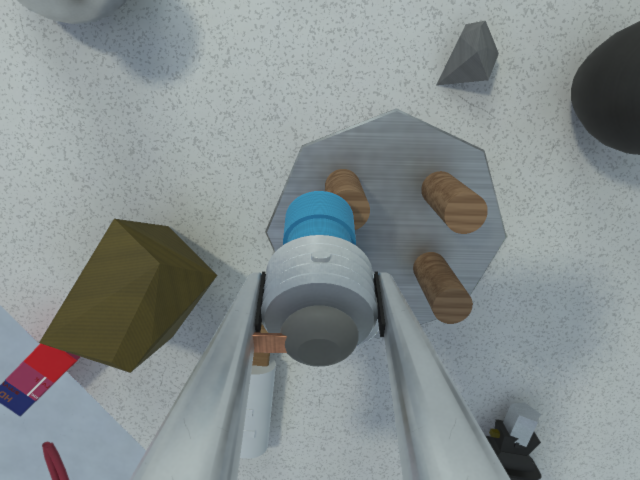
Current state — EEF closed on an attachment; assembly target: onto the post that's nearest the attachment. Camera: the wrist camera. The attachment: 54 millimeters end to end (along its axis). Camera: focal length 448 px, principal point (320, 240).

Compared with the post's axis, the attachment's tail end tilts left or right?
Left

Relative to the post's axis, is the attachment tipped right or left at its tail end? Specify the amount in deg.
Left, 3°

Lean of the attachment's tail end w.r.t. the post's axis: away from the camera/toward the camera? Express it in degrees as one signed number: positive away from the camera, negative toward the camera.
19

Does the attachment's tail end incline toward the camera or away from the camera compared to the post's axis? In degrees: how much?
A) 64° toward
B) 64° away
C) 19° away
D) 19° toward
C

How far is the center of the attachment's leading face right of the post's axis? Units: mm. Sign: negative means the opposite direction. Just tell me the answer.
-10.1
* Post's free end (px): (348, 211)
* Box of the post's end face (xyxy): [326, 190, 369, 231]
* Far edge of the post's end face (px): (350, 231)
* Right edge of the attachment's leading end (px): (353, 215)
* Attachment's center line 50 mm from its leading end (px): (319, 340)
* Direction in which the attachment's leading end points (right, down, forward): [0.00, -0.63, 0.78]
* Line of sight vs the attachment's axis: 36°
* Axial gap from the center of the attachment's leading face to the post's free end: 8.0 mm
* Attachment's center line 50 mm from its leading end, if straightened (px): (320, 285)
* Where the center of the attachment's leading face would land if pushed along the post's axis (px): (319, 212)
